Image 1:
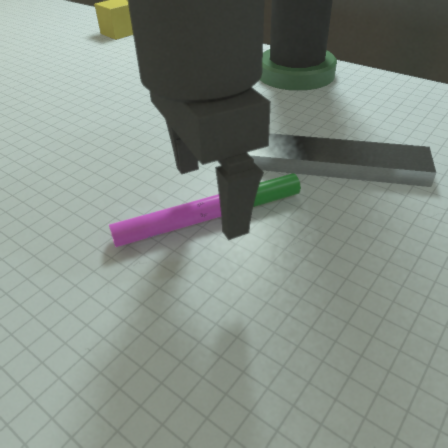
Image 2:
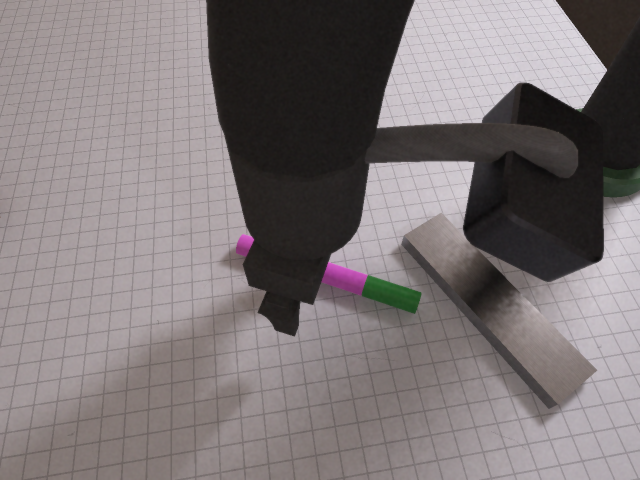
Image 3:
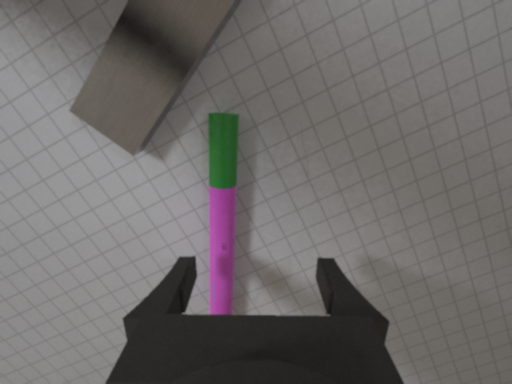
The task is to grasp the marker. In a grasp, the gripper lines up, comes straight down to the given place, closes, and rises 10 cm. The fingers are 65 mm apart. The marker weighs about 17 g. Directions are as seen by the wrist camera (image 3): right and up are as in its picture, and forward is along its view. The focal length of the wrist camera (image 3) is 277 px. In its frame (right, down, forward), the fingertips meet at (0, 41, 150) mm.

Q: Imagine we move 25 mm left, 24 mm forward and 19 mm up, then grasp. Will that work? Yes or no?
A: Yes
